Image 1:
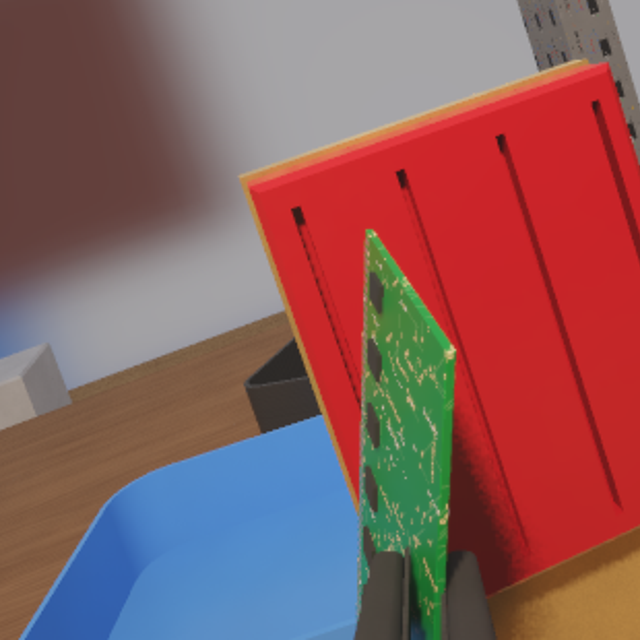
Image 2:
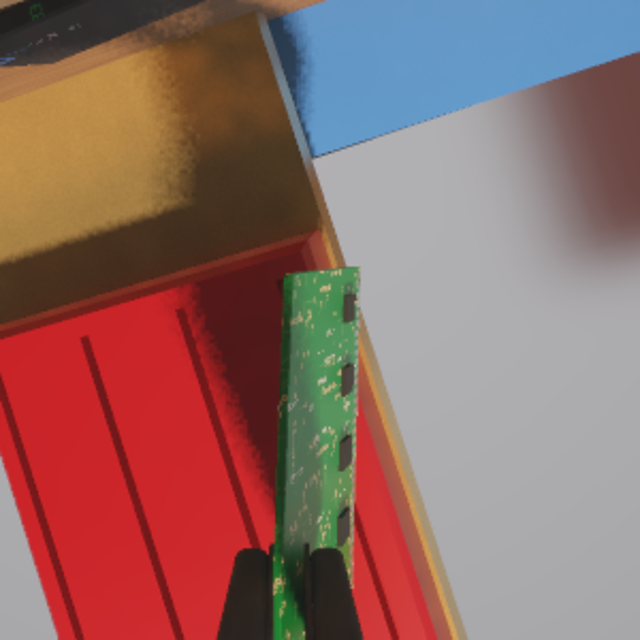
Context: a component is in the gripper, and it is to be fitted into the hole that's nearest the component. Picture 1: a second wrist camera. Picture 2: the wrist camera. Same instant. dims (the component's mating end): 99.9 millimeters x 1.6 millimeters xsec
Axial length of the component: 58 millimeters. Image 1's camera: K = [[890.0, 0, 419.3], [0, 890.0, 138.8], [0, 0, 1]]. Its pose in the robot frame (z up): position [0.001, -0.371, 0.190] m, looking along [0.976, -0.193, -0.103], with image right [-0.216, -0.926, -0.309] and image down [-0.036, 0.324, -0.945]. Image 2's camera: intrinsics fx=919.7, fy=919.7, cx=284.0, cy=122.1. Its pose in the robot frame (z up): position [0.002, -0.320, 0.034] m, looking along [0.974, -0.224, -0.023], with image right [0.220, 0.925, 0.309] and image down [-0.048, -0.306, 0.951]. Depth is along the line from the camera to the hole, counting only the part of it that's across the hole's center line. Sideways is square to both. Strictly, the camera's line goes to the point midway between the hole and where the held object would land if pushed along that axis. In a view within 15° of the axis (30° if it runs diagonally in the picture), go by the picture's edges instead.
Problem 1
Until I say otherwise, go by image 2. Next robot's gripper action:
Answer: Tilt the component's rear end 6° to the right and 9° away from the viewer, pivoting on its leading end. Roll it 18° anticlockwise, as seen from its rear end. Shift the component 1.5 mm to the left and 4.3 mm away from the viewer. Then slide it straight in.

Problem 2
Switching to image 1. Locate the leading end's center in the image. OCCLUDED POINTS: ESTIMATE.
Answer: (363, 449)

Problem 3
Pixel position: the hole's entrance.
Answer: (365, 409)

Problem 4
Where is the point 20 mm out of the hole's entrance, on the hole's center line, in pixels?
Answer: (379, 440)

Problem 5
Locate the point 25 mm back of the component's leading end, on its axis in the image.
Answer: (389, 520)

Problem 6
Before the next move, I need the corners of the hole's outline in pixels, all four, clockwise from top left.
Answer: (293, 216), (303, 213), (433, 591), (424, 595)

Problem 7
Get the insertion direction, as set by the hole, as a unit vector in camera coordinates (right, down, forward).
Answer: [-0.22, -0.04, 0.98]

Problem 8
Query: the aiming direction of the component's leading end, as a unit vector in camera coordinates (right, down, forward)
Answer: [-0.26, -0.21, 0.94]

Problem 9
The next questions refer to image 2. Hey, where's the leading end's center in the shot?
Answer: (350, 506)

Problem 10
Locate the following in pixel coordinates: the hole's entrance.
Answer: (348, 490)

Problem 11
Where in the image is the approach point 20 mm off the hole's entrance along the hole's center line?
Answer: (334, 533)

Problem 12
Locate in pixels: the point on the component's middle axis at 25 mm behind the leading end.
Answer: (324, 543)

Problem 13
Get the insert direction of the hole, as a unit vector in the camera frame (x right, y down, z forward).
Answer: [0.22, -0.05, 0.97]

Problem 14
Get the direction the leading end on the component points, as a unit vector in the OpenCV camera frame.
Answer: [0.26, 0.13, 0.96]

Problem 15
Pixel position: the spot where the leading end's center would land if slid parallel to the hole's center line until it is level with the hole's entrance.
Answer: (360, 476)

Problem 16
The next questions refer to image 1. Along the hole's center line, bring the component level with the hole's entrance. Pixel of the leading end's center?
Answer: (353, 425)

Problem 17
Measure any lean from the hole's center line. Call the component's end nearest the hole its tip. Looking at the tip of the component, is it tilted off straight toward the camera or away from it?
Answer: Toward
